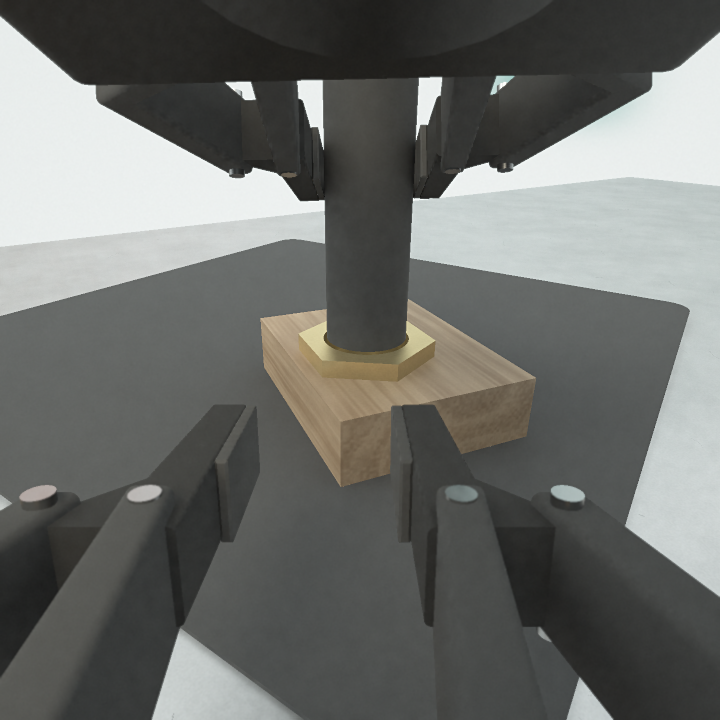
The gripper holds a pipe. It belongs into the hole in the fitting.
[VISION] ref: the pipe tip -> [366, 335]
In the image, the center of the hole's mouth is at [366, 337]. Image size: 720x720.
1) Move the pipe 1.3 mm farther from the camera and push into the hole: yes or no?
Yes. It's already straight, so go ahead.
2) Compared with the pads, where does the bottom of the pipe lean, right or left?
Left
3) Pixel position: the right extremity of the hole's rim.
[408, 337]
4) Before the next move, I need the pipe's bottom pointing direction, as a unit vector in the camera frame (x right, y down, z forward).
[-0.01, 0.91, 0.43]
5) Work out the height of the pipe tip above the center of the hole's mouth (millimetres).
1.1 mm
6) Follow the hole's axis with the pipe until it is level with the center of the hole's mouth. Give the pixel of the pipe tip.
[366, 338]
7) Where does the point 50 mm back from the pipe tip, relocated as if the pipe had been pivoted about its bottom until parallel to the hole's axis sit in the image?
[368, 211]
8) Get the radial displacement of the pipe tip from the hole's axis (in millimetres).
1.3 mm
